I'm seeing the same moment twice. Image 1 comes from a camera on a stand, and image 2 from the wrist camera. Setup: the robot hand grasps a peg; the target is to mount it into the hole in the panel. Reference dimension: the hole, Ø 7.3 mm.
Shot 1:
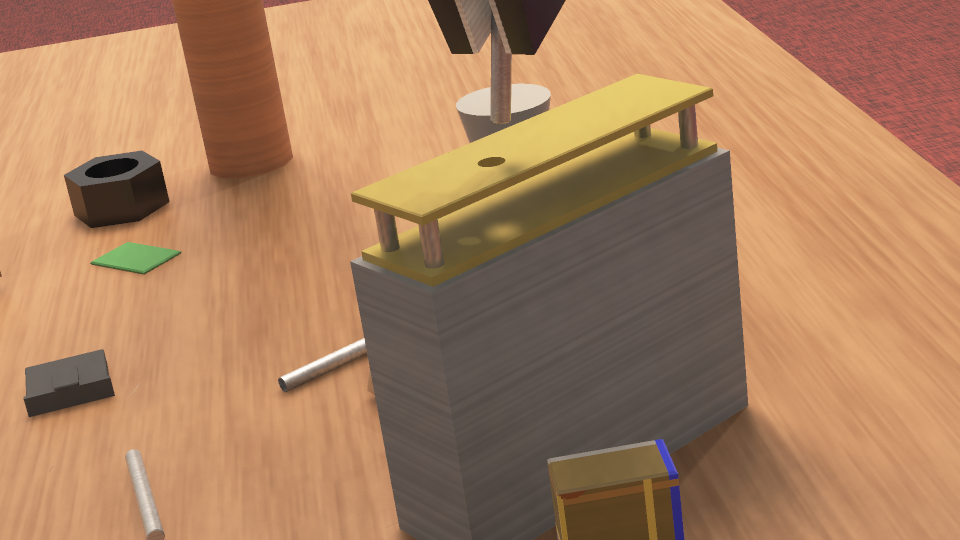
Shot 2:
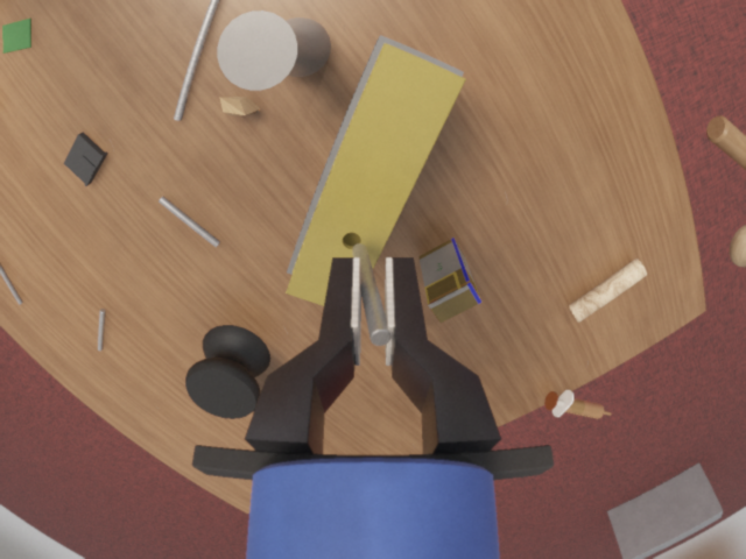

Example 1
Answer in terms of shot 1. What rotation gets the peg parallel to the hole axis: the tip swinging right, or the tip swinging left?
right
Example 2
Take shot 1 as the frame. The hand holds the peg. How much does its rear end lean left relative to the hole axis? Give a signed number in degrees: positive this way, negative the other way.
-7.9
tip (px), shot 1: (500, 120)
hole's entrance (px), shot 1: (491, 161)
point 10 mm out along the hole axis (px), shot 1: (486, 125)
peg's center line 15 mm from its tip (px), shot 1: (501, 64)
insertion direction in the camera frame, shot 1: [0.13, 0.90, 0.41]
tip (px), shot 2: (359, 250)
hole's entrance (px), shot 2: (351, 241)
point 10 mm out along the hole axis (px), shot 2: (350, 253)
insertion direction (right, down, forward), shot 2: [0.00, -0.53, 0.84]
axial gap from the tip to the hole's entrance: 10.8 mm
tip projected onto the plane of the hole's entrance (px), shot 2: (360, 236)
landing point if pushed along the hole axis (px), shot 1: (506, 159)
